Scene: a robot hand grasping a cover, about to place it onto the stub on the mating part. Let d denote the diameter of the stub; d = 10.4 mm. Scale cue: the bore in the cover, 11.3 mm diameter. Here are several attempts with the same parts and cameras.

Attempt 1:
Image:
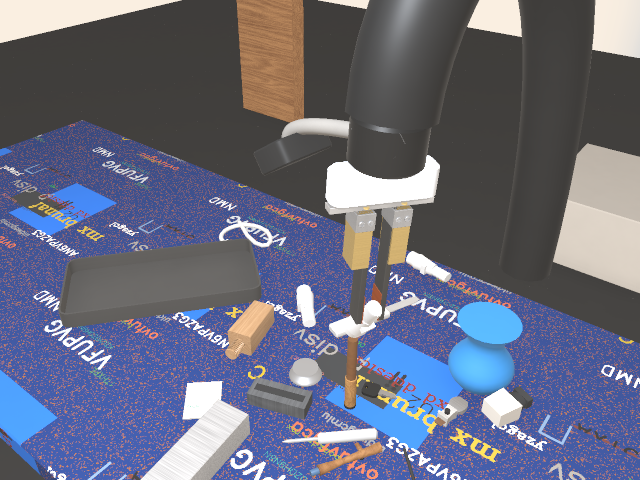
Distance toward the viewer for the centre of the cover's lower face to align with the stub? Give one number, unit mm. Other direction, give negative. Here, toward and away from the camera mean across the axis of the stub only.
-0.3
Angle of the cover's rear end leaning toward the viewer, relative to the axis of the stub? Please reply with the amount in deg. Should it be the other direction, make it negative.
31
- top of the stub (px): (352, 338)

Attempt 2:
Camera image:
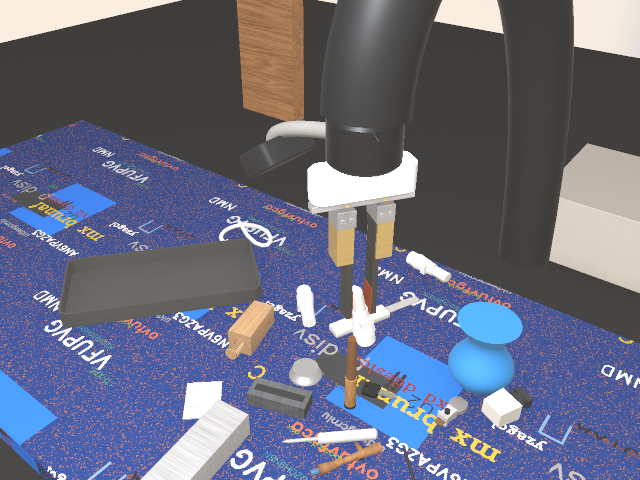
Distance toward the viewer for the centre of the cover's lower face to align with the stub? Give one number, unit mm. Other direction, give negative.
-2.8
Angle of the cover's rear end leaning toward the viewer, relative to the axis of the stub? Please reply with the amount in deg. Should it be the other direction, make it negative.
5
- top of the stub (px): (352, 338)

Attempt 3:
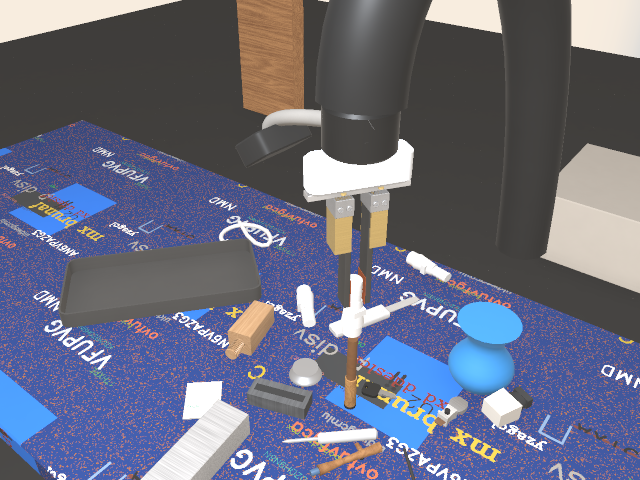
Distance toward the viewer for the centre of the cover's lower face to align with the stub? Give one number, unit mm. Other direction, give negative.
-0.1
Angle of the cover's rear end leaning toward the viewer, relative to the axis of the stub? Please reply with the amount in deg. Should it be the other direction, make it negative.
2
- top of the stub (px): (352, 338)

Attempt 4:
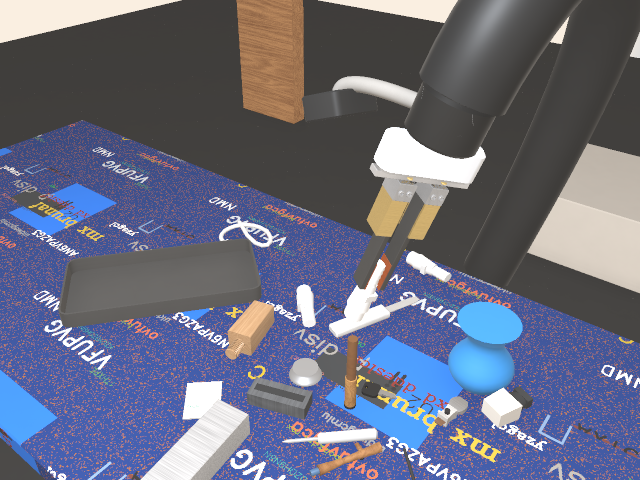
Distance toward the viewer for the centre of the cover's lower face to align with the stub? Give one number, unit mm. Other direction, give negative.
1.6
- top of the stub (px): (352, 338)

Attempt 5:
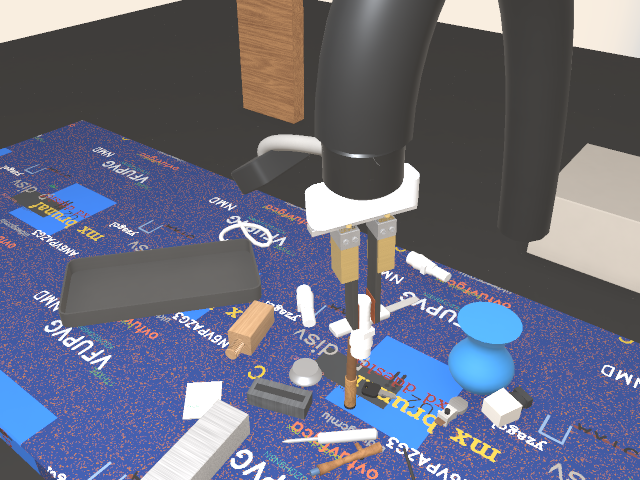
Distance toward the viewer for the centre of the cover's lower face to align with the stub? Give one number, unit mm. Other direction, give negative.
-20.3
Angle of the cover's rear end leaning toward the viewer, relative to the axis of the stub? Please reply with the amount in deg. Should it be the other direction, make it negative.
0
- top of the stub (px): (352, 338)

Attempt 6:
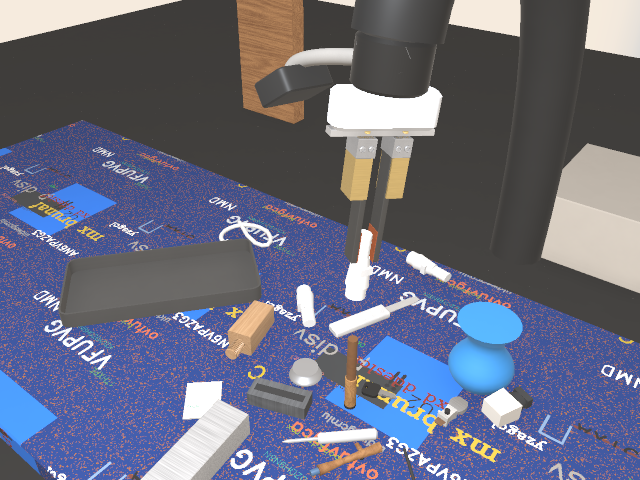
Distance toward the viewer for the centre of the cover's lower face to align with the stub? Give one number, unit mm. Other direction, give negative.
-5.0
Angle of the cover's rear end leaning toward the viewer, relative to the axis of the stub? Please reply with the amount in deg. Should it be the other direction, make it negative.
-6
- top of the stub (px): (352, 338)

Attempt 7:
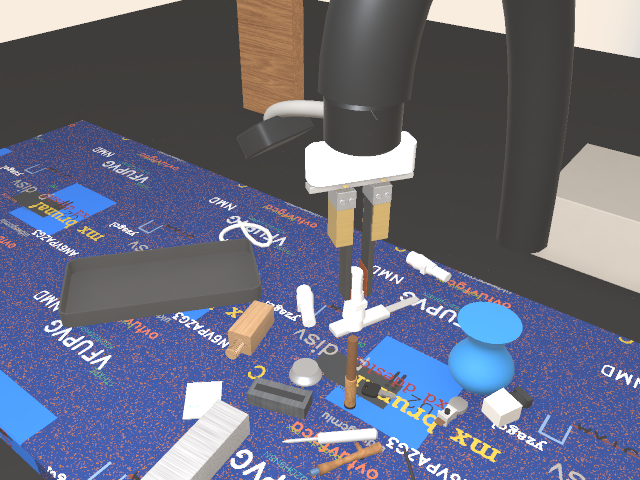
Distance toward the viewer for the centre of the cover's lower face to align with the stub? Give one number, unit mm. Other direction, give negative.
0.0
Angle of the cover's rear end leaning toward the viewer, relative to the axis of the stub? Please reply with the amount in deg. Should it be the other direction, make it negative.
0
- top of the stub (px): (352, 338)

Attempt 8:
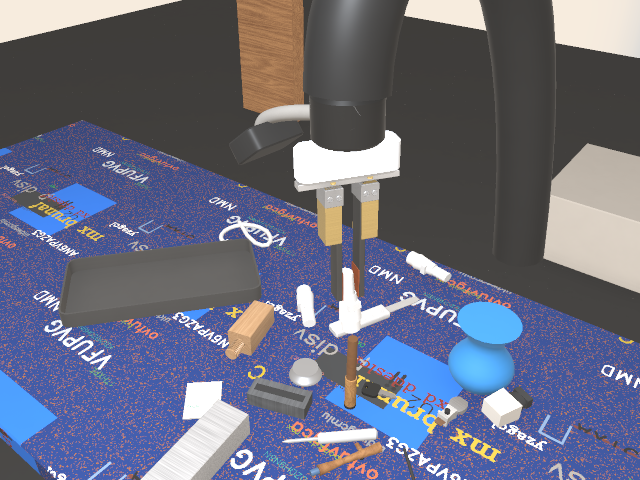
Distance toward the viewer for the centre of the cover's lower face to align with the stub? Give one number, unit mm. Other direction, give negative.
4.0
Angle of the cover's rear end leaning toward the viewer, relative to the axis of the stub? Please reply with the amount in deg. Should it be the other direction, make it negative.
-2
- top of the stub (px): (352, 338)
